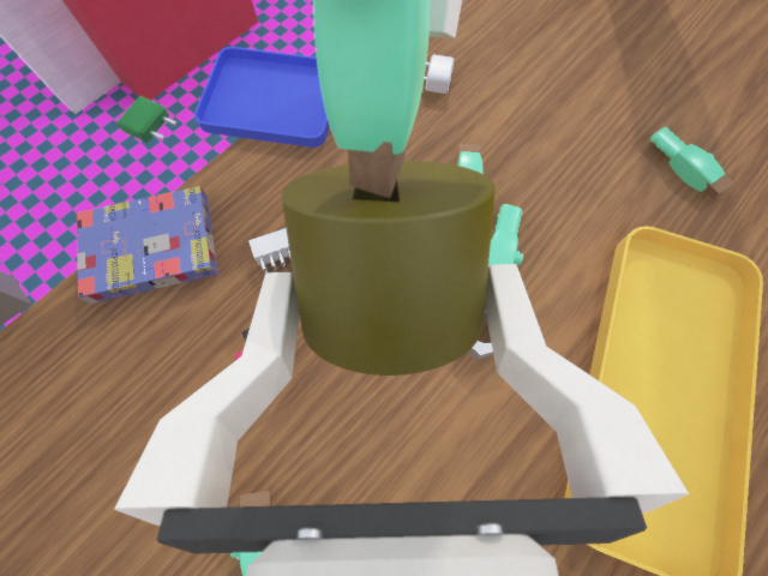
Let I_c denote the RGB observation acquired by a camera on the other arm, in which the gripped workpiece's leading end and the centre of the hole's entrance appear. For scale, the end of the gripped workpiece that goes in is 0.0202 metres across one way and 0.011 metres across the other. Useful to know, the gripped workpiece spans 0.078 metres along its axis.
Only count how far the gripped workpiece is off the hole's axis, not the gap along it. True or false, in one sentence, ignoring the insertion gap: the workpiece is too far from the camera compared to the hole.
True, it is too far from the camera.
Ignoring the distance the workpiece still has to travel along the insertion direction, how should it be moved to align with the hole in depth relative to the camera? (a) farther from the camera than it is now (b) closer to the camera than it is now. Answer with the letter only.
b
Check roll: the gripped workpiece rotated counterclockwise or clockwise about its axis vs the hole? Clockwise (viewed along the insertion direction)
clockwise
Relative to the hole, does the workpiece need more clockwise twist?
No.
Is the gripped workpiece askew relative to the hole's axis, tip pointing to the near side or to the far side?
far side
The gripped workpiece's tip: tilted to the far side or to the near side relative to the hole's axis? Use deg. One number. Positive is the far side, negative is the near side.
15.1
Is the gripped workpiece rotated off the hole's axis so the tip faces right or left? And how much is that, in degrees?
left, 1.8 degrees
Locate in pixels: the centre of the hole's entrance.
[376, 190]
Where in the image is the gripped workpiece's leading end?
[377, 176]
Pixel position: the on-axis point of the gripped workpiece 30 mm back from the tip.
[375, 46]
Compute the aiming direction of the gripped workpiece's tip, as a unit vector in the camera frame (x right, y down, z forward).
[0.00, 0.72, 0.69]
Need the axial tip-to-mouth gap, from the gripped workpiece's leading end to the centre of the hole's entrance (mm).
3.3 mm
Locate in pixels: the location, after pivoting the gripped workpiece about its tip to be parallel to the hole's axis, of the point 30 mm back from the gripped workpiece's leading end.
[370, 41]
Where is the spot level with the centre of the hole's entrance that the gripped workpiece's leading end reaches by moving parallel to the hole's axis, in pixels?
[377, 188]
